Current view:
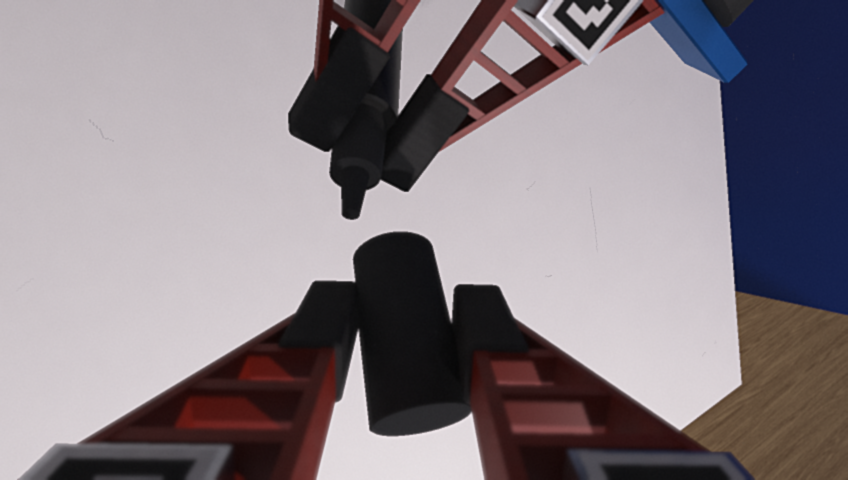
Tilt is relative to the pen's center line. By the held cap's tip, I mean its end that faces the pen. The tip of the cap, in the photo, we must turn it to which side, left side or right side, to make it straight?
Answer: right
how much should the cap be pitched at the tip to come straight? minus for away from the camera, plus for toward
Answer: +5°
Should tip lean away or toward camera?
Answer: toward
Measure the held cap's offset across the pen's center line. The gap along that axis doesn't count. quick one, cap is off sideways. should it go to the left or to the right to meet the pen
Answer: to the left
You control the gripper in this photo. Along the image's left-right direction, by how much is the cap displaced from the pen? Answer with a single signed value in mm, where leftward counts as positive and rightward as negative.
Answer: -9.3 mm
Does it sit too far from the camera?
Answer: Yes.
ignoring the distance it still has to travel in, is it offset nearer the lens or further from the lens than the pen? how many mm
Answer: further from the lens, 7.5 mm
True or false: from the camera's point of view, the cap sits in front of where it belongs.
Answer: False
